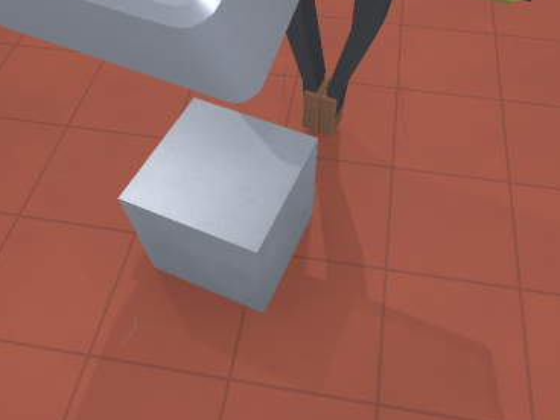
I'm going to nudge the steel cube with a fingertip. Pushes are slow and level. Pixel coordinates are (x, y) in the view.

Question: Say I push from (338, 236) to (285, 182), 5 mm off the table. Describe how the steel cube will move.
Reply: It slides, and turns counterclockwise by about 40° (seen from above).
